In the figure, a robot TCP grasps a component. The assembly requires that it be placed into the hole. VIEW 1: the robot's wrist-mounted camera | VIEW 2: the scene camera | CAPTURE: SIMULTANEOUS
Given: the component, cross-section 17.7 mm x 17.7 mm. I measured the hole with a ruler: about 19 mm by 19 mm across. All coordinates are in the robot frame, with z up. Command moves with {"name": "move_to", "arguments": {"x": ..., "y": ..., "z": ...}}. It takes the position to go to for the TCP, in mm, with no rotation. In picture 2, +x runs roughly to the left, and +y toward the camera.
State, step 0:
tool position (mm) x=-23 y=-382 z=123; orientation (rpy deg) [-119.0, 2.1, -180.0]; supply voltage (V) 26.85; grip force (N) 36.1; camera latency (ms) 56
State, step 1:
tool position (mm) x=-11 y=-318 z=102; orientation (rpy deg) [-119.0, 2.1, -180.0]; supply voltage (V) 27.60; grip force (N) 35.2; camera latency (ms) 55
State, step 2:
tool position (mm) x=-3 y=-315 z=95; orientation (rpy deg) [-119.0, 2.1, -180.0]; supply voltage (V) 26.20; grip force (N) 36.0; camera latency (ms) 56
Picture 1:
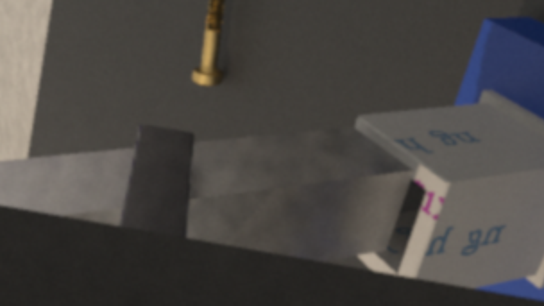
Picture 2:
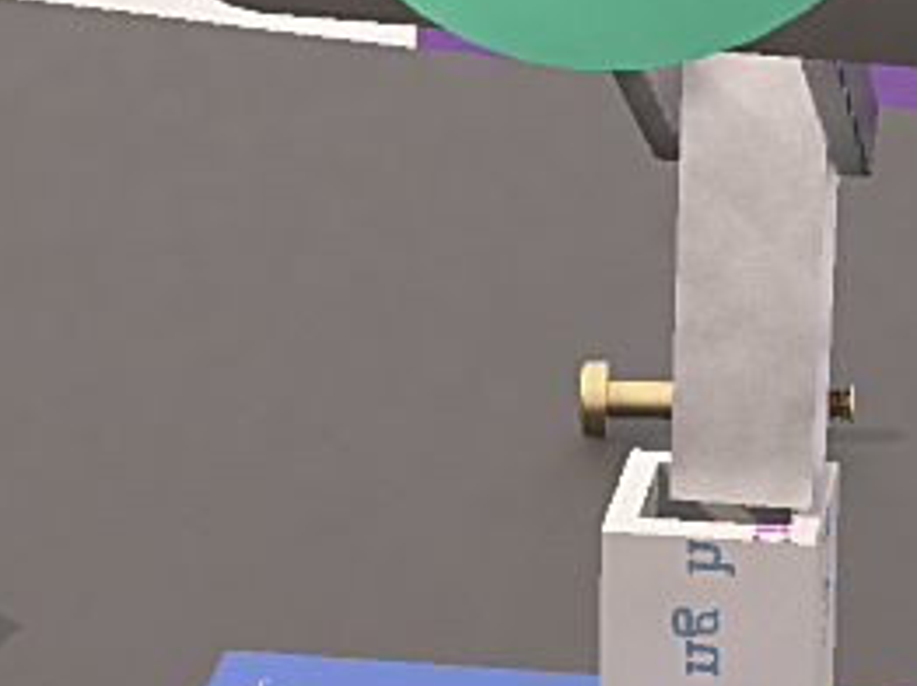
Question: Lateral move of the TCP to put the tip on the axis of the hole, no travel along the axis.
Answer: {"name": "move_to", "arguments": {"x": 0, "y": -312, "z": 95}}

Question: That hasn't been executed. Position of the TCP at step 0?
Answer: x=-23 y=-382 z=123

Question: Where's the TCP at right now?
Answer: x=-3 y=-315 z=95

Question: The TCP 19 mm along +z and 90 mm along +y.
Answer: {"name": "move_to", "arguments": {"x": -3, "y": -225, "z": 114}}
